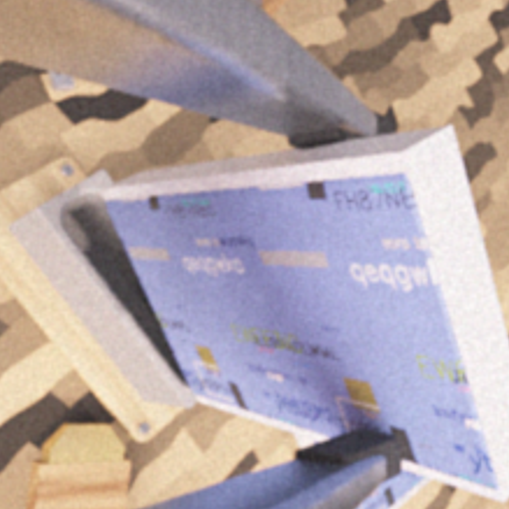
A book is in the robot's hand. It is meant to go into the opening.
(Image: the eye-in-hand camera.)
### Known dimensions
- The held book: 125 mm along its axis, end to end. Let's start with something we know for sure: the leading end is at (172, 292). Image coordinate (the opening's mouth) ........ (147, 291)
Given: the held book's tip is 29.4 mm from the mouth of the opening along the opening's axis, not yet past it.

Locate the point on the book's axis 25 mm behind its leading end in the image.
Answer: (213, 297)
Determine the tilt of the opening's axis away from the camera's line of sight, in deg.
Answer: 22
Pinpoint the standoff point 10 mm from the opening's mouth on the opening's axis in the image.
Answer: (158, 289)
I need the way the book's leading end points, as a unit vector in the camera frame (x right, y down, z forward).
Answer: [-0.72, -0.03, 0.70]
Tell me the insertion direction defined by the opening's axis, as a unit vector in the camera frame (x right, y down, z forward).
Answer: [-0.65, 0.10, 0.76]
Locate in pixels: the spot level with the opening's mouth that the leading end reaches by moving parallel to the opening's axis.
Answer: (140, 297)
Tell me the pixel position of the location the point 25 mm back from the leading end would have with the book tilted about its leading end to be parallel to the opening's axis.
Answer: (206, 286)
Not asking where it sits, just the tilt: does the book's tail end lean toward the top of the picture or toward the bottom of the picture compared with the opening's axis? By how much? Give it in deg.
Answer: 8° down
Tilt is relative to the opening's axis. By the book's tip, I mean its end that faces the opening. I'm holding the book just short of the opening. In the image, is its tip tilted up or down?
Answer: Up
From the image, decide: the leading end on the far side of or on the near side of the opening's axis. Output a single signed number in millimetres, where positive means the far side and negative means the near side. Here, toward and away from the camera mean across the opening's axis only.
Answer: -3.3
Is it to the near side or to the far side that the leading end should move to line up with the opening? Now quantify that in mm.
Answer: 3.3 mm to the far side
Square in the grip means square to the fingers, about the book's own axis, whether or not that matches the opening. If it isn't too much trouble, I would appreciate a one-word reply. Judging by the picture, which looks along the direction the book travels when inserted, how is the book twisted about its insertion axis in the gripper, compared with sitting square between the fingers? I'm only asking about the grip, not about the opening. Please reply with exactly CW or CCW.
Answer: CCW
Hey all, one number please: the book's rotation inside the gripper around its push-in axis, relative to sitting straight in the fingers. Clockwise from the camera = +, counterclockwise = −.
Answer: -28°
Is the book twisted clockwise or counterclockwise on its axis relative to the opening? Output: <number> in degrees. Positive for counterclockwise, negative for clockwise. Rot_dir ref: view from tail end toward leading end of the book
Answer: -8
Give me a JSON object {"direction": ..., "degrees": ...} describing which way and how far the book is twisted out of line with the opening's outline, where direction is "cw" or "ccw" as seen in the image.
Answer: {"direction": "cw", "degrees": 8}
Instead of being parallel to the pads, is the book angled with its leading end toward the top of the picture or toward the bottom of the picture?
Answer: up
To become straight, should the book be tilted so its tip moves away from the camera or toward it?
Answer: It should be tilted so its tip moves away from the camera.
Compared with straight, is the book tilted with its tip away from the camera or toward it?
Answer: It's tilted with its tip toward the camera.
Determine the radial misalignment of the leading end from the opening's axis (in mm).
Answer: 3.8
